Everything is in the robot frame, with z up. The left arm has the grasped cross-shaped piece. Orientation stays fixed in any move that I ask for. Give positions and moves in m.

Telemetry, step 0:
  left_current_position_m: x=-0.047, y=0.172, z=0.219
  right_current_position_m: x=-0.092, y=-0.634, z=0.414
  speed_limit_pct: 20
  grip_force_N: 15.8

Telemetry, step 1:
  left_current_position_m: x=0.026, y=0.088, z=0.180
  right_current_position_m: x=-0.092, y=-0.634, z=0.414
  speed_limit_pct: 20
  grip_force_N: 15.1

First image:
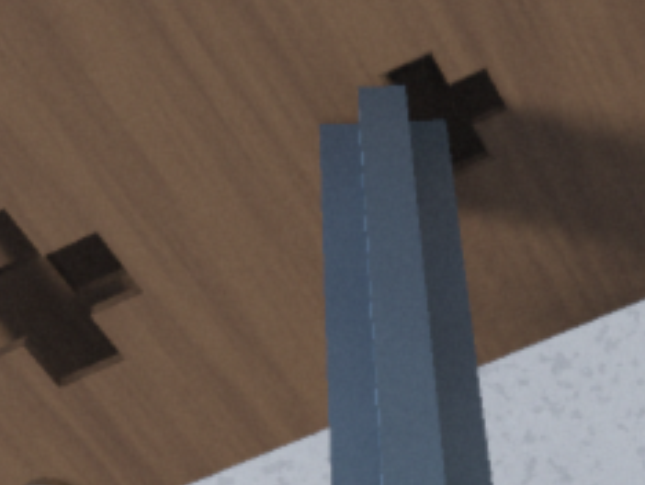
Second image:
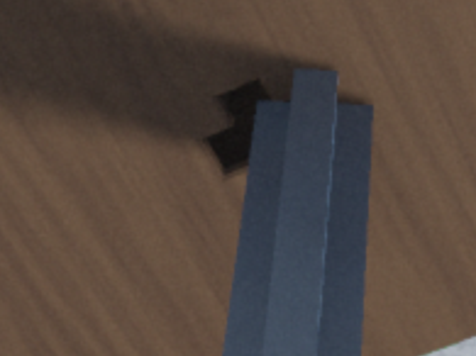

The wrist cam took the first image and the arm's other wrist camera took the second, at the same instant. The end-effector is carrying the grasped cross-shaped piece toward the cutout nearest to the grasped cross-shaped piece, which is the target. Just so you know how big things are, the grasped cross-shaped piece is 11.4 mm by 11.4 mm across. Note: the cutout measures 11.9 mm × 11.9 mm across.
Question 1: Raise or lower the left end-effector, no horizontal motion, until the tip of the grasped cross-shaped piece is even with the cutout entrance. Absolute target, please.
x=0.026, y=0.088, z=0.180
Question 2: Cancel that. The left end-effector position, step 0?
x=-0.047, y=0.172, z=0.219
